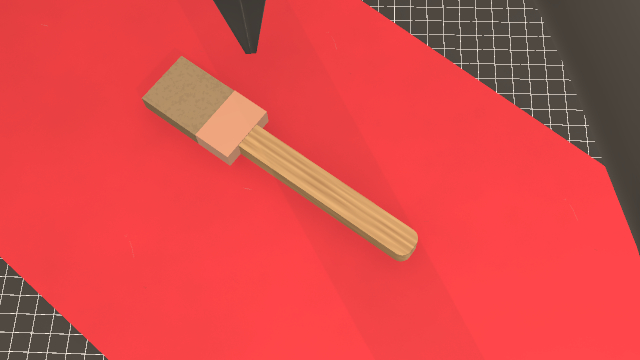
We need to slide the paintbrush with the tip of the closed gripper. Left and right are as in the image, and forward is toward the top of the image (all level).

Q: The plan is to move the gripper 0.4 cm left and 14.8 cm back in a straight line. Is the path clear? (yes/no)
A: no
